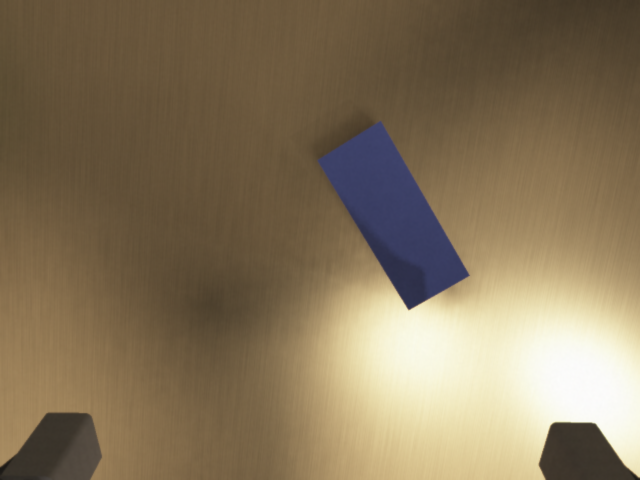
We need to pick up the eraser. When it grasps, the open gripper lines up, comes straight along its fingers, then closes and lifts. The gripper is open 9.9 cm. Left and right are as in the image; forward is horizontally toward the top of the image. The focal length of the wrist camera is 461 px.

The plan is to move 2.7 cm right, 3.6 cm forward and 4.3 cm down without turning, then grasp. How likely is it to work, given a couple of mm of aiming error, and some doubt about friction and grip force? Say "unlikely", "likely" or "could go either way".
could go either way

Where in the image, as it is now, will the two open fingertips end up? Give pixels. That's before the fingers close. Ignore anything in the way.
(247, 243) and (576, 248)
